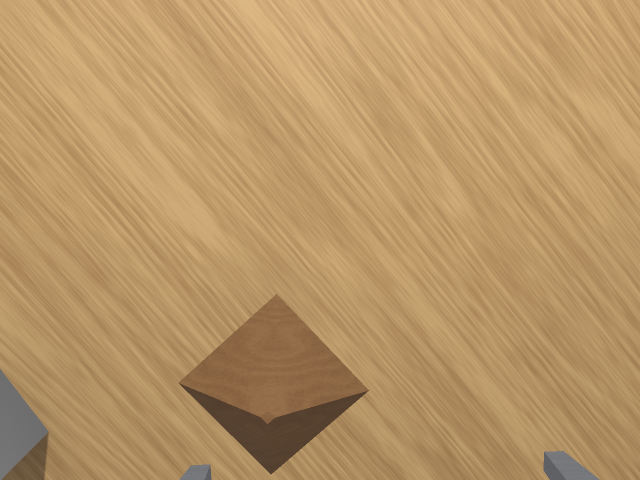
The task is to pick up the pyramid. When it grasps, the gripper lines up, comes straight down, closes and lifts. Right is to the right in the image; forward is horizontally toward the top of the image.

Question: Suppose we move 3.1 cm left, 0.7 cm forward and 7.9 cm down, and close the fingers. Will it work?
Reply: No
